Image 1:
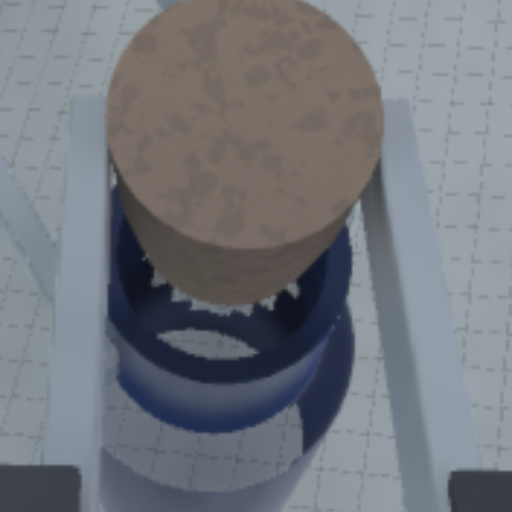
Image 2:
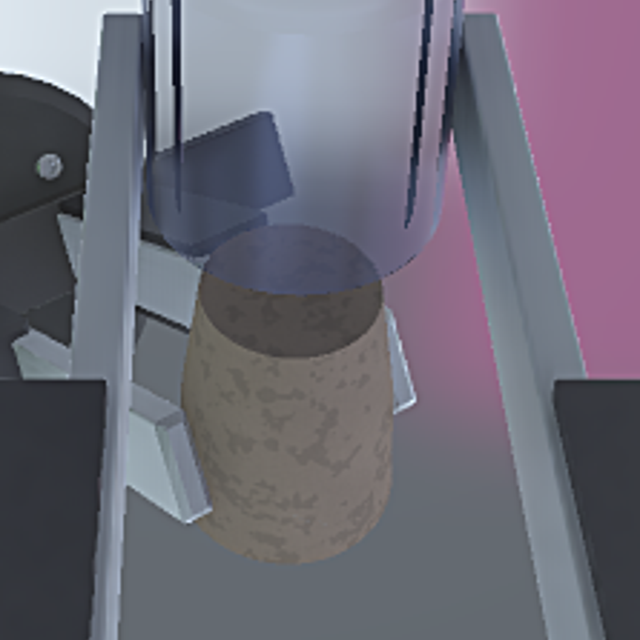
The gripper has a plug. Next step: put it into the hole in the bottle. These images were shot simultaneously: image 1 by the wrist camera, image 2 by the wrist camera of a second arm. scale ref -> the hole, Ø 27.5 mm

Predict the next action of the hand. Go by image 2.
It's lined up and straight, so push it straight in.
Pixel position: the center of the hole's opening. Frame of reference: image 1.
[222, 253]
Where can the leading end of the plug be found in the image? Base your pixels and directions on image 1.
[228, 215]
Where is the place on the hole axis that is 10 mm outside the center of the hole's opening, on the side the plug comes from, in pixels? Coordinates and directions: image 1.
[226, 229]
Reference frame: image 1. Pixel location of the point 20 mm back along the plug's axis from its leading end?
[237, 159]
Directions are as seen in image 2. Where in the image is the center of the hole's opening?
[294, 189]
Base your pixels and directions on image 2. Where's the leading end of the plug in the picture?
[290, 288]
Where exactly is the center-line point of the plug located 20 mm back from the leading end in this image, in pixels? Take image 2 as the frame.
[286, 400]
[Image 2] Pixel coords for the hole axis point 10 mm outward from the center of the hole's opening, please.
[292, 253]
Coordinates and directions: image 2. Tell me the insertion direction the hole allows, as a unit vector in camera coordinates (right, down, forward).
[0.00, -0.84, -0.54]
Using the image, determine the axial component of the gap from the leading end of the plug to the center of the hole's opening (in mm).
16 mm
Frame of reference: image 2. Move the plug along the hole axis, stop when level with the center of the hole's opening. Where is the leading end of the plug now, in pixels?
[294, 189]
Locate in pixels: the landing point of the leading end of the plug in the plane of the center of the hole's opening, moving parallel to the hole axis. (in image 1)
[222, 253]
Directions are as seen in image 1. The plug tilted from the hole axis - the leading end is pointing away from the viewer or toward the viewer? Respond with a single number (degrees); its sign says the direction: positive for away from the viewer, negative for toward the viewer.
0.0
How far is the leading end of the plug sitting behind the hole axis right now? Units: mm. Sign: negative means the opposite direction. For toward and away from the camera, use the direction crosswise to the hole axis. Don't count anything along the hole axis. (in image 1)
0
